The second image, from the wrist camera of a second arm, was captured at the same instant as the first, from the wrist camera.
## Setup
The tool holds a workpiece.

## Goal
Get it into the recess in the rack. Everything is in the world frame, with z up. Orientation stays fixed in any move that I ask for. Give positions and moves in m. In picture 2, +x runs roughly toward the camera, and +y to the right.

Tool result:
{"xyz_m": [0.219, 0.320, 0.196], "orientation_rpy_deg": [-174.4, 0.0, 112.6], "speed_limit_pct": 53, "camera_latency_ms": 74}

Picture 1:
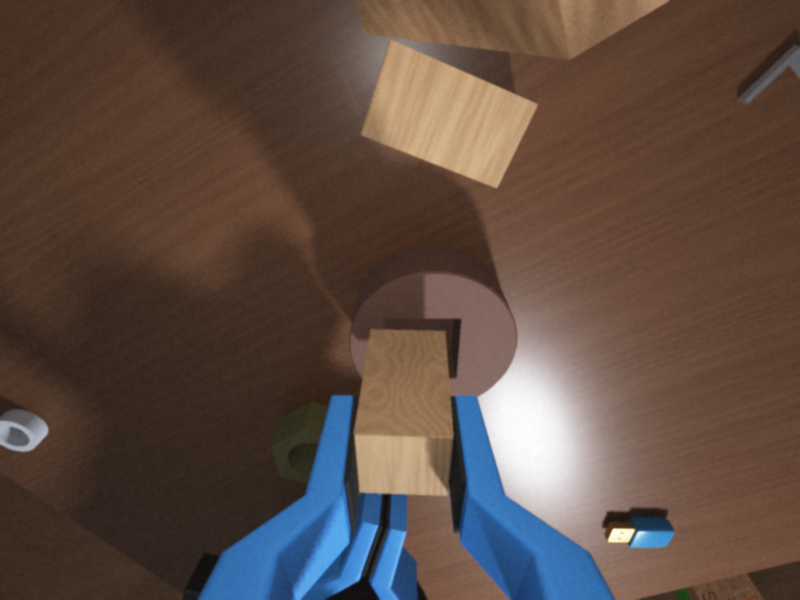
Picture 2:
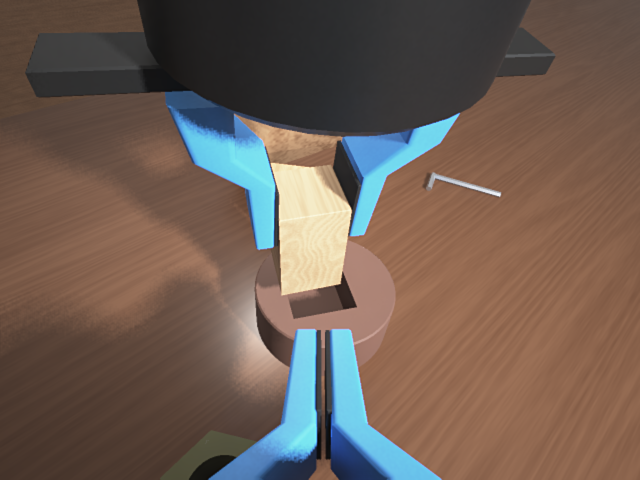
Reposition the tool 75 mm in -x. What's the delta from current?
[-0.075, 0.000, 0.000]
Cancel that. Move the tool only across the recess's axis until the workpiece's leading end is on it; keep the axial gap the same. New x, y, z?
[0.221, 0.326, 0.196]
